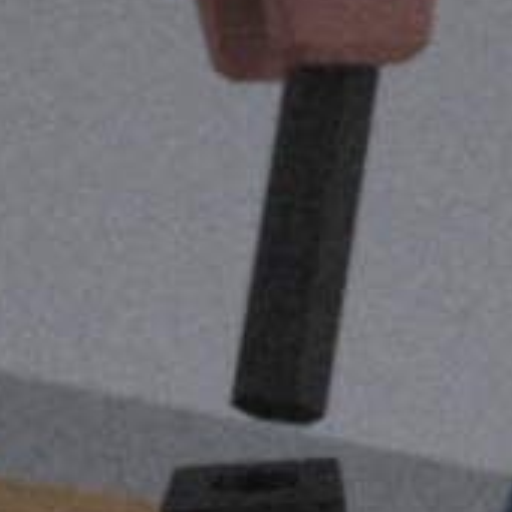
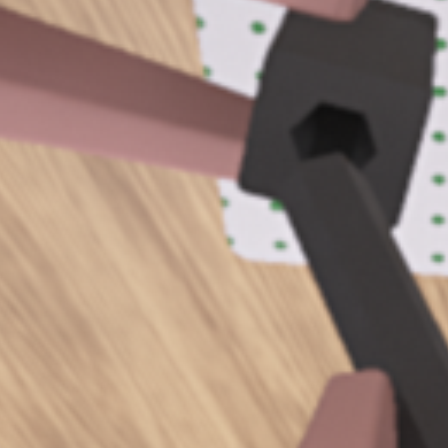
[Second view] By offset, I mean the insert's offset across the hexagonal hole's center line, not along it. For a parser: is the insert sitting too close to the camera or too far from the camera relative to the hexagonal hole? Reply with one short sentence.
It is too far from the camera.
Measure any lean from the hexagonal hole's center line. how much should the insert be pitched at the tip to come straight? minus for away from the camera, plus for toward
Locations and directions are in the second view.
-13.9°
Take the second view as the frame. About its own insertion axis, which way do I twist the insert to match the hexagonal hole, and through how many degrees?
Clockwise, through 19.8 degrees.
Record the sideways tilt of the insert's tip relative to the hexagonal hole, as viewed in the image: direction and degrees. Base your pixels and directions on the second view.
Left, 25.6°
